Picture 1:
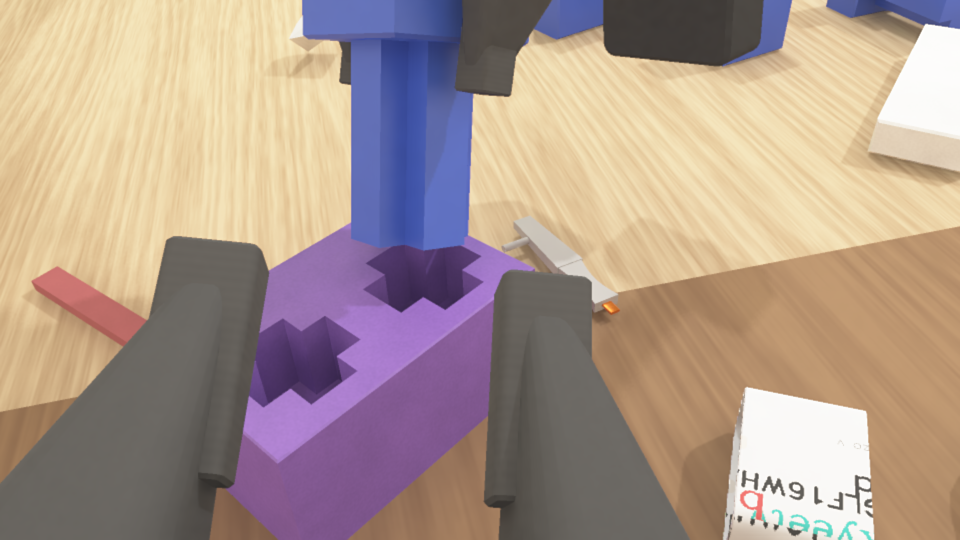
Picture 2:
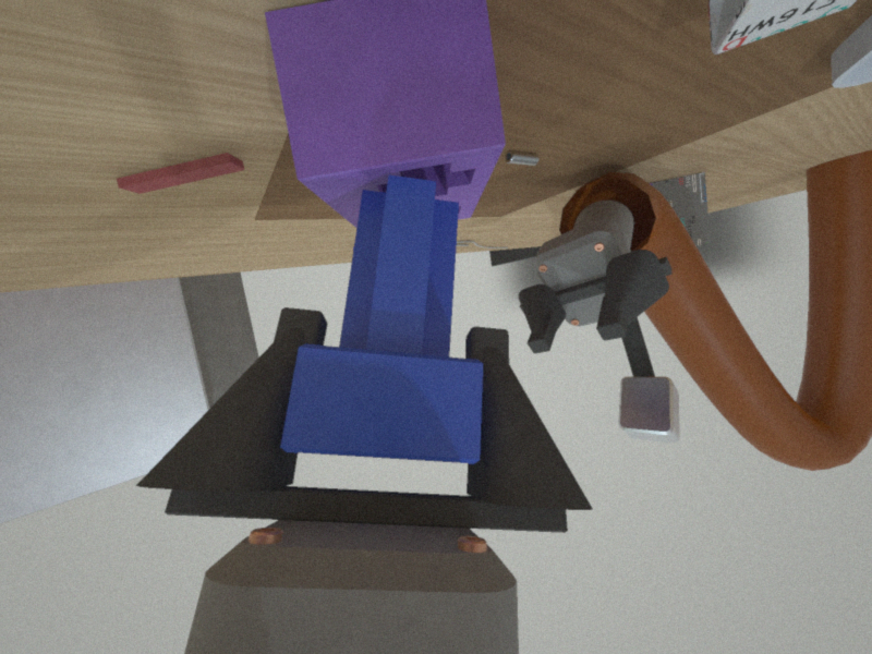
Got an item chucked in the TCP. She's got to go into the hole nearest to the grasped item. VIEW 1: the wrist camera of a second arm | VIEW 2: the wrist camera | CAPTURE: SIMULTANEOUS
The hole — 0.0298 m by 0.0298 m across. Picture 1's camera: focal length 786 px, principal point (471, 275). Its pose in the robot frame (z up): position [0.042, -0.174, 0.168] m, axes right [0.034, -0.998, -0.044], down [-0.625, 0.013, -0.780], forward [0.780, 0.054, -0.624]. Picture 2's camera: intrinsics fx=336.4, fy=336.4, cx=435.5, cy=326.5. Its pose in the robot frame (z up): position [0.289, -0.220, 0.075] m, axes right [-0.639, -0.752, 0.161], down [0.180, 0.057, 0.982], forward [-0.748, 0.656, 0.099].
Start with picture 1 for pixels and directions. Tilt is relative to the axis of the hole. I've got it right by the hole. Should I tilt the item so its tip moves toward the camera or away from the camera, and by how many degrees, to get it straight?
Tip away from the camera, 24°
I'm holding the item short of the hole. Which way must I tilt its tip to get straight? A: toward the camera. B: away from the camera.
B
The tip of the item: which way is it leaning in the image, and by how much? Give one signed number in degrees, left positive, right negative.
7°
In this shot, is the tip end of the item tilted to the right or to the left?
It's tilted to the left.
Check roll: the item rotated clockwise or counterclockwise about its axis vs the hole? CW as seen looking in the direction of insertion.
clockwise
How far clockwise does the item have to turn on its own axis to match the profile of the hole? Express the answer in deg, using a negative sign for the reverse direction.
-7
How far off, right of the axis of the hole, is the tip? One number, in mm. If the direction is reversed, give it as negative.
-2.3
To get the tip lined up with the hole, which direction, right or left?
right
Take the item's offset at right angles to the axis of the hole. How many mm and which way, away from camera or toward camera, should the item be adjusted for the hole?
6.2 mm toward the camera.
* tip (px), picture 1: (410, 237)
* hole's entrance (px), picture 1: (423, 272)
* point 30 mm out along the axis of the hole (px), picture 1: (413, 174)
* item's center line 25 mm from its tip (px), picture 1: (412, 141)
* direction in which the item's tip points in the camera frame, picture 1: [-0.04, 0.97, 0.25]
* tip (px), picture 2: (410, 209)
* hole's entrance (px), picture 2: (426, 184)
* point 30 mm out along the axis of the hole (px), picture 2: (441, 278)
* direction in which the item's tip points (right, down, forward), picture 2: [0.07, -0.96, 0.26]
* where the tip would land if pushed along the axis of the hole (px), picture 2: (406, 185)
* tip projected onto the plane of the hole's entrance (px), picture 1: (413, 259)
